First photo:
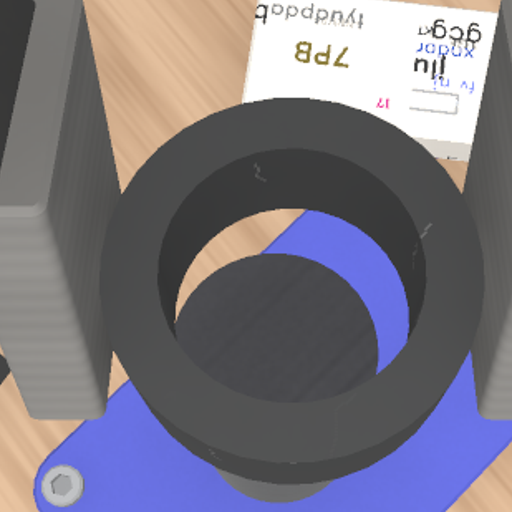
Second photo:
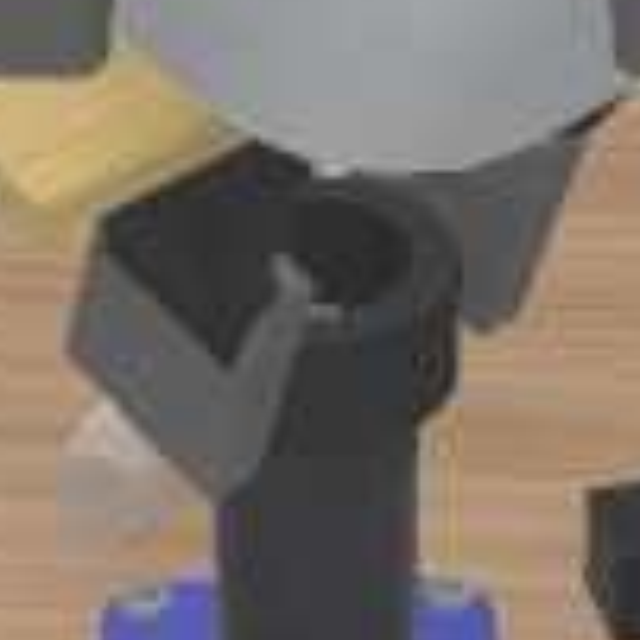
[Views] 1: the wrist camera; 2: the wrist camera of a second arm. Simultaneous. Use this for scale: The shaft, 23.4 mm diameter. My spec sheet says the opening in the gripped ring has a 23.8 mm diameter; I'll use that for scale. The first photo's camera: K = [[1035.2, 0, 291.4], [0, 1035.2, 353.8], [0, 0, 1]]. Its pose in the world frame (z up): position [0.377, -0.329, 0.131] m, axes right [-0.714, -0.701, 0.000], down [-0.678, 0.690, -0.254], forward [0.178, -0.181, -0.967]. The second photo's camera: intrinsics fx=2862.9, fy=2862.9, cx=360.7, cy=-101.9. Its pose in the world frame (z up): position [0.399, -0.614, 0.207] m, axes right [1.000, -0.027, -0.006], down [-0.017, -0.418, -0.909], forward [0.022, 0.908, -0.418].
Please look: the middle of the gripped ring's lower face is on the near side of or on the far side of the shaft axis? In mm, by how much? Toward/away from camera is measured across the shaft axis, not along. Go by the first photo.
Far side, 0.5 mm
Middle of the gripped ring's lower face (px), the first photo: (291, 317)
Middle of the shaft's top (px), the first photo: (274, 351)
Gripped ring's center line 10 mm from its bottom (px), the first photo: (291, 286)
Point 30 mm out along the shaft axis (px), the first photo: (268, 259)
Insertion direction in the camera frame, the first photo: [0.00, 0.25, 0.97]
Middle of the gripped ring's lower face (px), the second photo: (304, 365)
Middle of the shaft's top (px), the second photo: (314, 440)
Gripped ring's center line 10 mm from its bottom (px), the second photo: (302, 288)
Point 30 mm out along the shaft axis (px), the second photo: (310, 208)
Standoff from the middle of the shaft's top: 11.1 mm
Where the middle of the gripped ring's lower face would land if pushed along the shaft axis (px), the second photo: (305, 450)
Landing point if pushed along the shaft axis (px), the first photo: (291, 346)
